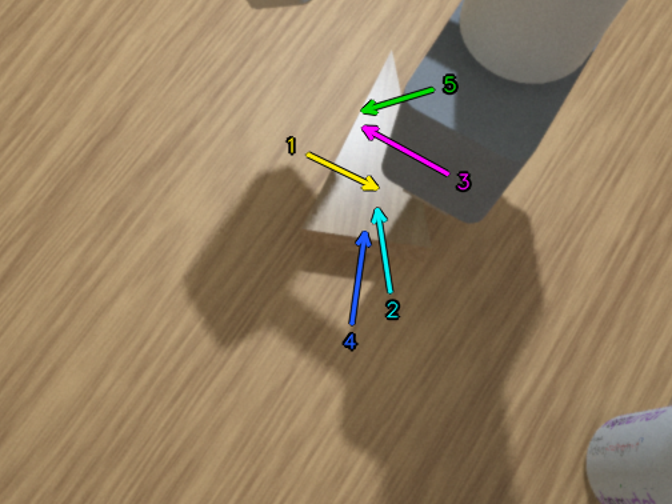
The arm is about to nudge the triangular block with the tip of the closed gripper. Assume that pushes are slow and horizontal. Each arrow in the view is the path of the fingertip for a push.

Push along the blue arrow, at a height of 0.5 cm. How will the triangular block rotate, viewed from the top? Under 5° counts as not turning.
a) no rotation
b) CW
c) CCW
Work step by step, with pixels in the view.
The push goes from [351, 323] to [364, 233].
In the view, it goes mostly up.
The center of mass is at [372, 181]. Projected to the push's height, it's at [371, 185].
The push's line passes through the center of mass.
Pushing up, through the center of mass, slides it with almost no turn.
Answer: a
